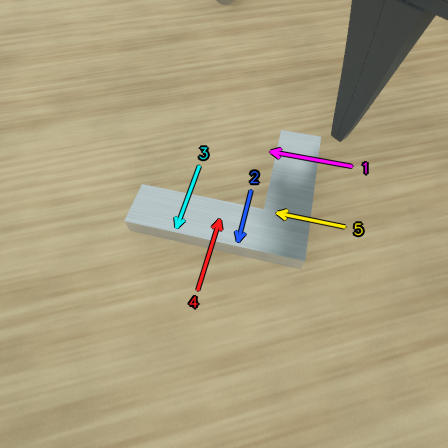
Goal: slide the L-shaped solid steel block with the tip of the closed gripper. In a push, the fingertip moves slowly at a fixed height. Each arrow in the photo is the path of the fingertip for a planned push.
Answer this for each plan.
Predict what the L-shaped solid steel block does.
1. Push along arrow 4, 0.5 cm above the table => It slides, and turns clockwise by about 10° (seen from above).
